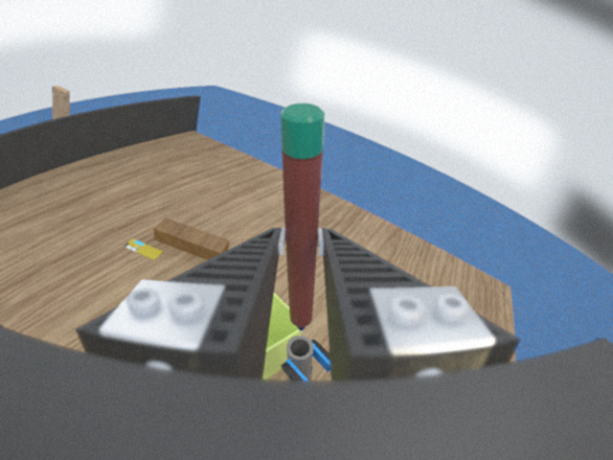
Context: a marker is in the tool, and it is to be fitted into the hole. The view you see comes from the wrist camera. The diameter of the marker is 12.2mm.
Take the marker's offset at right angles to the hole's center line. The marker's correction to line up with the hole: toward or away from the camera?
Away
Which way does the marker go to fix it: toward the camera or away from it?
Away from the camera, 2 mm.
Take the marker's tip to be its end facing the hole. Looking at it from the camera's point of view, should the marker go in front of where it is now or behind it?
behind
